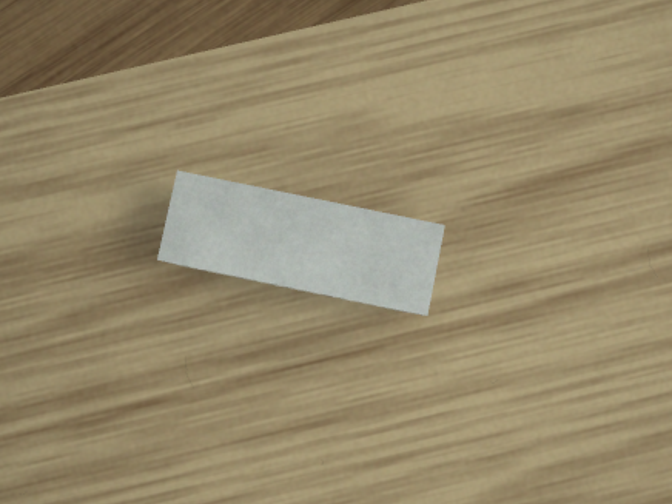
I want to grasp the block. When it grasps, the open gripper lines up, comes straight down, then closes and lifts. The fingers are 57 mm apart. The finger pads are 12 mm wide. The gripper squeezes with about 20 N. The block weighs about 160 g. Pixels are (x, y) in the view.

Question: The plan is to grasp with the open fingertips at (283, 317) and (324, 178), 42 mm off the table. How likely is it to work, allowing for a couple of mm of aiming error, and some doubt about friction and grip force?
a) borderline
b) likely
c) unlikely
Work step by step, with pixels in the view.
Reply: Way in: clear.
The fingers overlap it by 6 mm from their tips.
Width at the pads: 35 mm
Once gripped, the pads press on it about 5° from head-on.
Weight: about 160 g
Center of mass: (302, 247), 2 mm horizontally from the middle of where it's gripped
The pads can hold that.
Answer: b
